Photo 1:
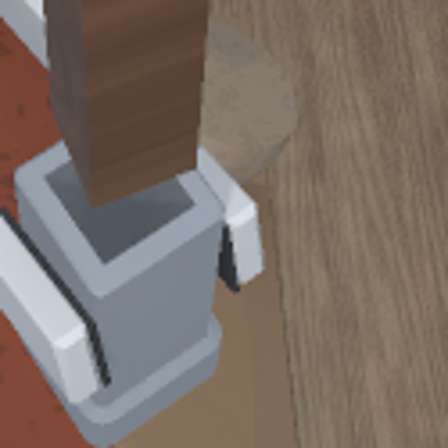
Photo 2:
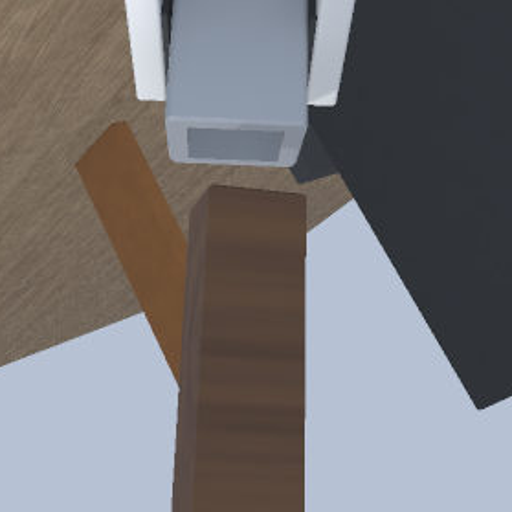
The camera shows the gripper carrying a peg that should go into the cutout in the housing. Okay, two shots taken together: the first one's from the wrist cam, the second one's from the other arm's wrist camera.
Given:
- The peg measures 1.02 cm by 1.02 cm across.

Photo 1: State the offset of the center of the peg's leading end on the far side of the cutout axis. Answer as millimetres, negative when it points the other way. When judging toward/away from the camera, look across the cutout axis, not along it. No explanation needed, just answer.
2.0
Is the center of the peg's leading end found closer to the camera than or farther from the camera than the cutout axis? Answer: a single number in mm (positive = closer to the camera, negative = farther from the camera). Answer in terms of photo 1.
-2.0
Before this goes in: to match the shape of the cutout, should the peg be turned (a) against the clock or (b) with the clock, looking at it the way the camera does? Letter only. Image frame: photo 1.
a
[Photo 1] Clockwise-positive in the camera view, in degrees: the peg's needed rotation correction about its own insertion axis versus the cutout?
-12°
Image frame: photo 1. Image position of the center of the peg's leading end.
(123, 141)
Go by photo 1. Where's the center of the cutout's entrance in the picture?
(119, 190)
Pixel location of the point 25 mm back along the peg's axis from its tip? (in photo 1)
(122, 13)
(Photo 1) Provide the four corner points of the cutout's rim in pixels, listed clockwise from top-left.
(43, 176), (133, 119), (196, 204), (104, 265)
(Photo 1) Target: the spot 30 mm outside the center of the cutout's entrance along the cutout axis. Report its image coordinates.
(120, 45)
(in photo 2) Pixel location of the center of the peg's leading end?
(245, 200)
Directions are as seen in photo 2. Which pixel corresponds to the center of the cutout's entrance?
(234, 145)
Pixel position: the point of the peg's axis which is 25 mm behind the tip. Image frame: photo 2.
(237, 456)
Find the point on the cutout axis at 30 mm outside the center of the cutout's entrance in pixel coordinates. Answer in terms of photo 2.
(224, 437)
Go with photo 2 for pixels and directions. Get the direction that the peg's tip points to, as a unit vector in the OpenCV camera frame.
[0.03, -0.91, 0.41]
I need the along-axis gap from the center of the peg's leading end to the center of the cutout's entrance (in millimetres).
6.7 mm
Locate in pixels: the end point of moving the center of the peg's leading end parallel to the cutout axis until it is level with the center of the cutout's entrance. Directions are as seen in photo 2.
(247, 141)
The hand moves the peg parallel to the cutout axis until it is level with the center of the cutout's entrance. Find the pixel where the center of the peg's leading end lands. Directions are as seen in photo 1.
(123, 170)
